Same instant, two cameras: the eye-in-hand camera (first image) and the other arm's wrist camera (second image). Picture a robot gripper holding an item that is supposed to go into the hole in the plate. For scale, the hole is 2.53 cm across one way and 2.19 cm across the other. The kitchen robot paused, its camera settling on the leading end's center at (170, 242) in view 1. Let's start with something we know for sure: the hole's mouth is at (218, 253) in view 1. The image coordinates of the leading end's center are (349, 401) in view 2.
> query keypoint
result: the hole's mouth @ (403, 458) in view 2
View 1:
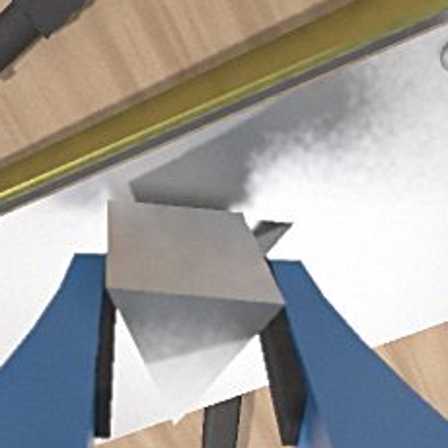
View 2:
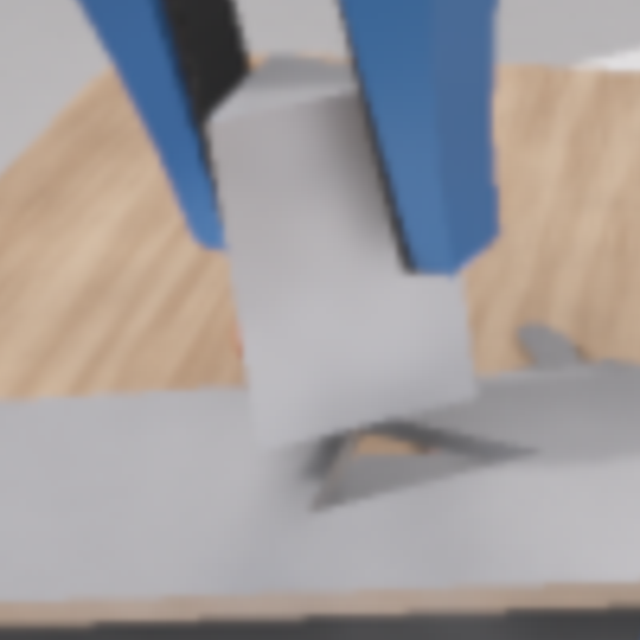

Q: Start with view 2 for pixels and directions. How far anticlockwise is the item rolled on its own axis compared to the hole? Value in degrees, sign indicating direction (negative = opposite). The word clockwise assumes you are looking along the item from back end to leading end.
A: 0
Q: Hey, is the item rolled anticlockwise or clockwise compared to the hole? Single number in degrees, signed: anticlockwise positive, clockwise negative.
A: 0
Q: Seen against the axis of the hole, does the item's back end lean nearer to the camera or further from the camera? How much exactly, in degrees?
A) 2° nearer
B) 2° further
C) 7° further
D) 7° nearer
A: A
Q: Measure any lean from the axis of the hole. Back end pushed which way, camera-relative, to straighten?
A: Away from the camera.
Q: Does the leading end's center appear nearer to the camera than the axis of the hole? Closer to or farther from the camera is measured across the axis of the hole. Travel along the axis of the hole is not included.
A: No
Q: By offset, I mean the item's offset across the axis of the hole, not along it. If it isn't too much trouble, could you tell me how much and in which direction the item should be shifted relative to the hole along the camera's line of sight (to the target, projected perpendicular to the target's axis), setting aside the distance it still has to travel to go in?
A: 8.4 mm toward the camera
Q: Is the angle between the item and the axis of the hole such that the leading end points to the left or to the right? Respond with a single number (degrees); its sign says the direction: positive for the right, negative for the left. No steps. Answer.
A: -1
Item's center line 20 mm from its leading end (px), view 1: (179, 292)
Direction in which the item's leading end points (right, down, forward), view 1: [0.02, -0.39, 0.92]
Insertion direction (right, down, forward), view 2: [0.08, 0.89, 0.45]
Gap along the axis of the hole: 3.8 mm
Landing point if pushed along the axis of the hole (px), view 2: (355, 434)
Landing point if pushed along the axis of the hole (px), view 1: (169, 235)
